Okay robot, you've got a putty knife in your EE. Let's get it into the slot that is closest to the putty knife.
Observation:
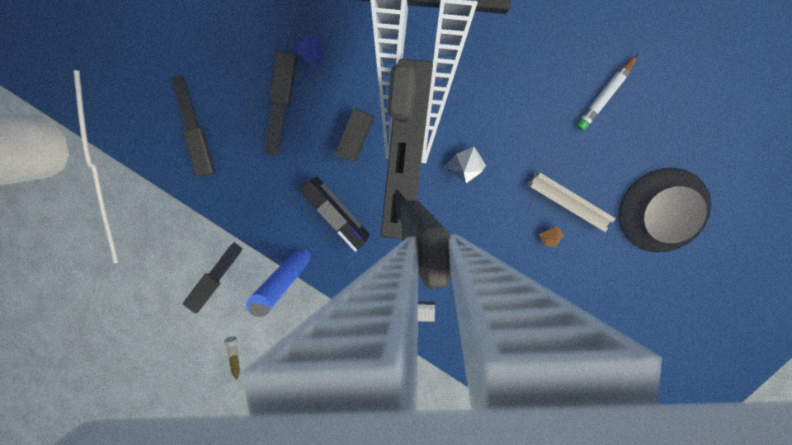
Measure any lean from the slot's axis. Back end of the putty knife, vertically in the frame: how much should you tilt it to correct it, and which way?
2°, up
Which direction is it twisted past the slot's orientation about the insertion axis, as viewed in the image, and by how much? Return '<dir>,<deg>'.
counterclockwise,8
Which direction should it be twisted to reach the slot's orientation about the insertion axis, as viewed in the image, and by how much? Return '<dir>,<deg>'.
clockwise,8
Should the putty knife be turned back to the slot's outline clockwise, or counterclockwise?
clockwise
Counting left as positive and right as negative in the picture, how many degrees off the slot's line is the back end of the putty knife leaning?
-11°
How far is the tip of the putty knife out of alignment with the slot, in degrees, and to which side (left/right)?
11 degrees, left
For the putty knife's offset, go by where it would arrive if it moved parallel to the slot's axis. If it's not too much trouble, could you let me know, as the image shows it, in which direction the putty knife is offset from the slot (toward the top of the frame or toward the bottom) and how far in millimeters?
Toward the top of the frame, 7.4 mm
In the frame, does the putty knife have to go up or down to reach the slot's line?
It has to go down in the frame.
